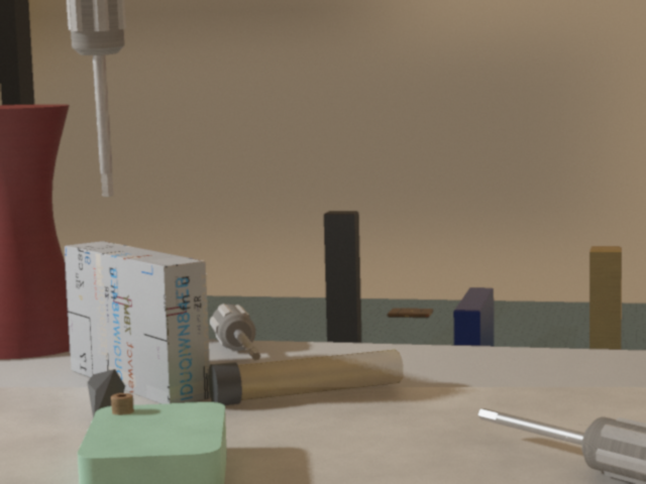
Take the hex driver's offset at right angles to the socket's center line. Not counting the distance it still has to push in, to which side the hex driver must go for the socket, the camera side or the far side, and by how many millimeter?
To the camera side, 6.5 mm.
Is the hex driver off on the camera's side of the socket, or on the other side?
the other side
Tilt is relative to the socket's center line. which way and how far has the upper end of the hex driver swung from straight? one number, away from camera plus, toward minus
-6°
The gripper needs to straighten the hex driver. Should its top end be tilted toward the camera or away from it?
away
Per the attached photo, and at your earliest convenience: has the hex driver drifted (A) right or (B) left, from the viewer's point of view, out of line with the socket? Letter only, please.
B
